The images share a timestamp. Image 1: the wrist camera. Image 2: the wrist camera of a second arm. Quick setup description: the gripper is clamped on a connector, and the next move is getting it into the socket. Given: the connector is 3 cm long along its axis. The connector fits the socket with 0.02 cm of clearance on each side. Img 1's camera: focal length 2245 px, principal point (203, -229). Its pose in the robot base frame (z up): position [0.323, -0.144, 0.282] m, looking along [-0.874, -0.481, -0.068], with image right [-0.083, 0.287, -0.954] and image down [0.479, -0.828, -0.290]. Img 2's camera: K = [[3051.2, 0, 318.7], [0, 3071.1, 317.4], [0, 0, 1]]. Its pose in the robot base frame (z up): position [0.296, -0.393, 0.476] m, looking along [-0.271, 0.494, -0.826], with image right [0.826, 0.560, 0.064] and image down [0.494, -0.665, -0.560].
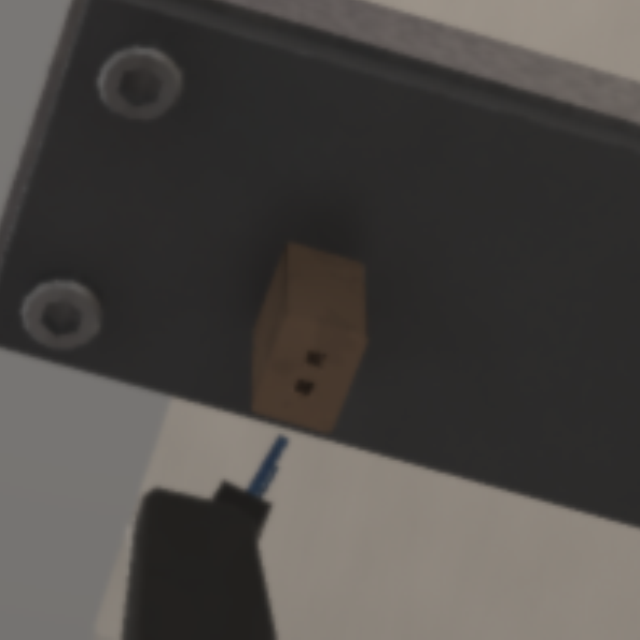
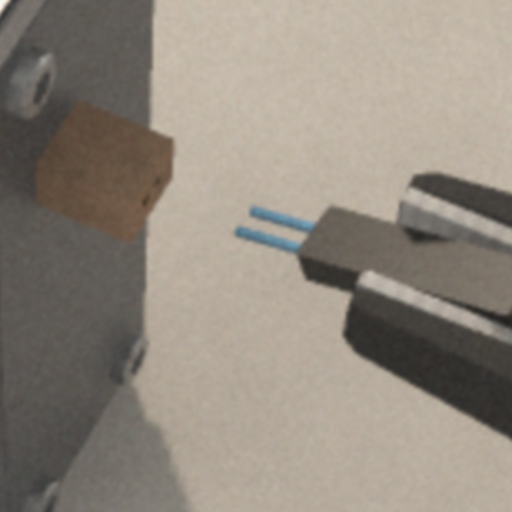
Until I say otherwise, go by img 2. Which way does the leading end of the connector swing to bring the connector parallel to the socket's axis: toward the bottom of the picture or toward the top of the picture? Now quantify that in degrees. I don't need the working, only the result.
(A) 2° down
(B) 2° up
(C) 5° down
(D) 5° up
D
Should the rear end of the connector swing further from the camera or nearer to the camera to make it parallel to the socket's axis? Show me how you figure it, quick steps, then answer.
If it were straight, the connector would be seen about 77° from end-on
It's seen about 58° from end-on
Its rear end leans 77 - 58 = 19° nearer to the camera, so its leading end points further from the camera
Final answer: Further
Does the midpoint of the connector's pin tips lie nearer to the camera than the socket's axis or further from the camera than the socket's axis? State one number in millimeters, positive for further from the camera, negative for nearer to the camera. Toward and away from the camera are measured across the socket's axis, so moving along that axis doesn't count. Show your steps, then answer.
Img 2: leading end at (244, 221), socket at (152, 191)
Img 1: leading end at (278, 454), socket at (309, 374)
Let g be the gap along the axis, d the offset away from img 2's camera, and s the offset downward in img 2
s ≈ -0.7 mm
In img 2 it looks 8.6 mm out along the axis: 0.97 g + 0.25 d = 8.6
In img 1 it looks -2.2 mm across the axis (right is positive): 0.97 d + 0.26 s = -2.2
Solving: g = 9.4 mm, d = -2.1 mm
Final answer: -2.1
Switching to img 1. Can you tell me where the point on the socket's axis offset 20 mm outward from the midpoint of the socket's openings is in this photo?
(311, 560)
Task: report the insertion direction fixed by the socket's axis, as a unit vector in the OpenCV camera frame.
[0.04, -0.34, 0.94]
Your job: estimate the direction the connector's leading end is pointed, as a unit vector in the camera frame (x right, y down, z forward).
[0.37, -0.32, 0.87]
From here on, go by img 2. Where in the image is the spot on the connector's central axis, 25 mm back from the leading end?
(482, 290)
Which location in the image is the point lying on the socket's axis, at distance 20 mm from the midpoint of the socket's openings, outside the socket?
(351, 274)
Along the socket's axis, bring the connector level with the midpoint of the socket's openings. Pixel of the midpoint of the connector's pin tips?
(150, 181)
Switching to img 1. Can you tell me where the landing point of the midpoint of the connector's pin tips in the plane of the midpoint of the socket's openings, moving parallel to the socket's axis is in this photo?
(278, 372)
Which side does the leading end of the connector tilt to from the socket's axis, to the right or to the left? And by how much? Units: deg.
Right, 20°
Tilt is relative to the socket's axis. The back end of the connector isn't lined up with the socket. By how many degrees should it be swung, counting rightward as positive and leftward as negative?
+20°
